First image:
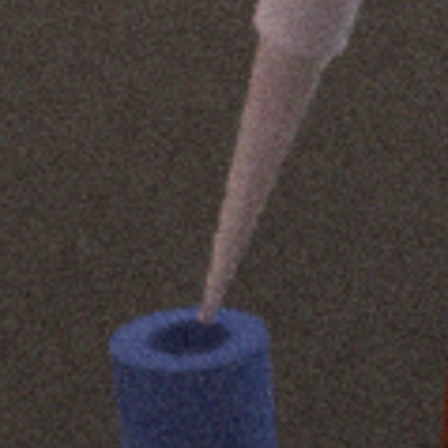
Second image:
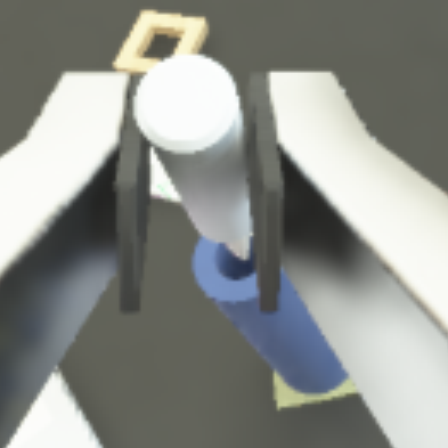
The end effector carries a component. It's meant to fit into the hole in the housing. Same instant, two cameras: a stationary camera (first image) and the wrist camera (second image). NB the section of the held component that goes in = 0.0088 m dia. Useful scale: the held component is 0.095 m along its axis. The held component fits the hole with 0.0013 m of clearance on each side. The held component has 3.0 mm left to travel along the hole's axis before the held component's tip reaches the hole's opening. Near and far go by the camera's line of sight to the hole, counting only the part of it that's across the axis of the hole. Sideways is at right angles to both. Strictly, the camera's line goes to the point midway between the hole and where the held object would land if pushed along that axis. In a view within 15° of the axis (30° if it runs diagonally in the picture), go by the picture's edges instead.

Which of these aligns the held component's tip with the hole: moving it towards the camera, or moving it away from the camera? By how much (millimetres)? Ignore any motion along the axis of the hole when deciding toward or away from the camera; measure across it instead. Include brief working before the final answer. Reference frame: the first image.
The first image: tip at (205, 319), hole at (188, 337)
The second image: tip at (243, 256), hole at (240, 254)
Let g be the gap along the axis, d the offset away from the first image's camera, and s the offset to the right in the first image
s ≈ 2.4 mm
In the first image it looks 2.2 mm out along the axis: 0.92 g + 0.39 d = 2.2
In the second image it looks 0.4 mm across the axis (right is positive): 0.77 d + 0.64 s = 0.4
Solving: g = 3.0 mm, d = -1.5 mm
Answer: away, 1.5 mm
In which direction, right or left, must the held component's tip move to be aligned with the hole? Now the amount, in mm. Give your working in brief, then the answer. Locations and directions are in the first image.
Tip at (205, 319), hole at (188, 337)
Gap along the axis ≈ 3.0 mm
Pushed straight in, it lands at (207, 340)
Its miss has a component of 18.4 px right
Scale that way ≈ 7.65 px/mm
Offset = 18.4 / 7.65 = 2.4 mm
Answer: left, 2.4 mm
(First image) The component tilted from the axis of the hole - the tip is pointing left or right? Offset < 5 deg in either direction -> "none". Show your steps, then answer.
Tip at (205, 319)
30 mm back along its center line: (269, 124)
If it were straight, that would be at (184, 97)
The difference has a component of 81.3 px right
At about 8.08 px/mm, that's 81.3 / 8.08 = 10.1 mm
Its rear end leans asin(10.1 / 30) = 20° that way, so its tip points left
Answer: left
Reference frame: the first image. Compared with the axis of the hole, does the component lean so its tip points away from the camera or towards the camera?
away
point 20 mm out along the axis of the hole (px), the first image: (174, 193)
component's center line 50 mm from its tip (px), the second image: (221, 197)
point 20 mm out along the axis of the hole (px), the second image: (204, 207)
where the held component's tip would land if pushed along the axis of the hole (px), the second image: (248, 262)
